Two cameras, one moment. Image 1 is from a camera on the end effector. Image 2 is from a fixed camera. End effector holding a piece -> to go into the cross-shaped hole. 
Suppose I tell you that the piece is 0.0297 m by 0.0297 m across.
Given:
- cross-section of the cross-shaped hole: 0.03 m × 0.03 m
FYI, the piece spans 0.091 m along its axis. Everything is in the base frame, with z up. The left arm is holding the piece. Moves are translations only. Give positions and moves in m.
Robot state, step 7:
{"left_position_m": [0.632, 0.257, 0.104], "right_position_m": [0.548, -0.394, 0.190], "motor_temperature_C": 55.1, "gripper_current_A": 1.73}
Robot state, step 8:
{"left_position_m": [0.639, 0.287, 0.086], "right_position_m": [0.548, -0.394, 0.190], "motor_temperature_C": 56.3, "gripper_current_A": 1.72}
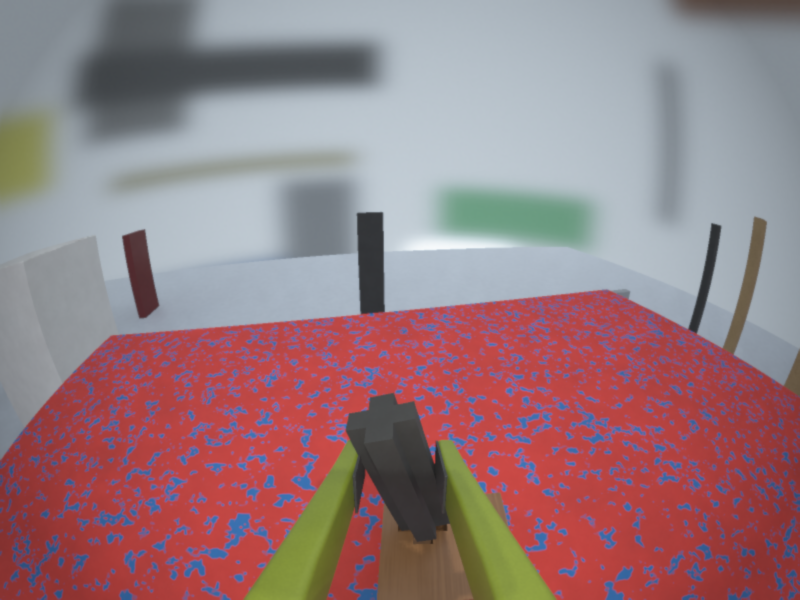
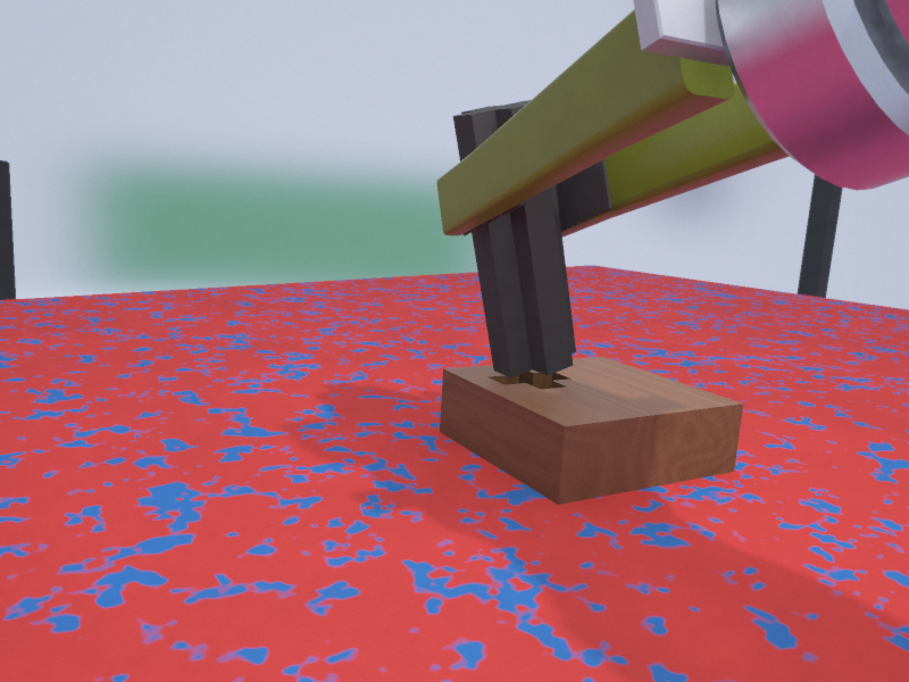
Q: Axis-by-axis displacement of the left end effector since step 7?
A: [0.007, 0.030, -0.018]

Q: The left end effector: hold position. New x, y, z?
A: [0.639, 0.287, 0.086]
